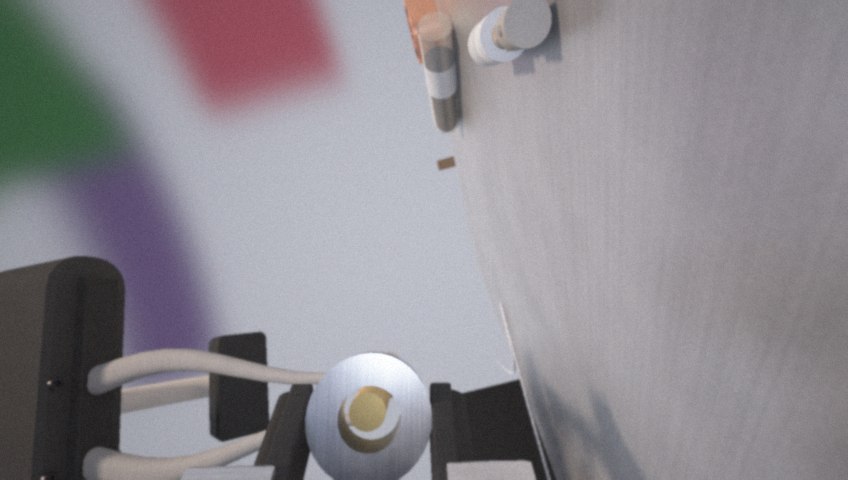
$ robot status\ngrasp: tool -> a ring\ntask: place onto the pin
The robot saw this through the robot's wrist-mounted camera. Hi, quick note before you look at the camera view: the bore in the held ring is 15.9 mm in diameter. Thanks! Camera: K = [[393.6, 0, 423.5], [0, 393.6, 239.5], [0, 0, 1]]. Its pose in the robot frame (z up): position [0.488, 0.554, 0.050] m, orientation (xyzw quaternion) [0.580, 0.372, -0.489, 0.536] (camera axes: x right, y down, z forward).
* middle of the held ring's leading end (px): [372, 408]
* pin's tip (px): [367, 412]
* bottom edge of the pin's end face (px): [366, 431]
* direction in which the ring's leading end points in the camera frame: [-0.06, 0.22, 0.97]
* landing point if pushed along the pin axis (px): [373, 407]

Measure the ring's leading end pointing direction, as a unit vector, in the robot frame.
[0.03, -0.99, 0.17]

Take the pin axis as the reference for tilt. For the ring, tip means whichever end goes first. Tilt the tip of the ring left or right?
Right

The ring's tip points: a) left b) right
a

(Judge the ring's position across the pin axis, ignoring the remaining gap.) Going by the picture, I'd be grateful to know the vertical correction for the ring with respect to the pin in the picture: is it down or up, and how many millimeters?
Down, 1.2 mm

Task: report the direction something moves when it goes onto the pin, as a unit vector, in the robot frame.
[0.00, -0.99, 0.12]

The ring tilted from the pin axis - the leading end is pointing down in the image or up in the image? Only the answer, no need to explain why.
down

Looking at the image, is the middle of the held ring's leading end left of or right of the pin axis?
right

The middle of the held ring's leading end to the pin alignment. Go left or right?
left

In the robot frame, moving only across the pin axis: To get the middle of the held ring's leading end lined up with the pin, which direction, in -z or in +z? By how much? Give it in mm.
+z, 1.8 mm

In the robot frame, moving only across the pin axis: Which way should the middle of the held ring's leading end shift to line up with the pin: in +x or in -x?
+x
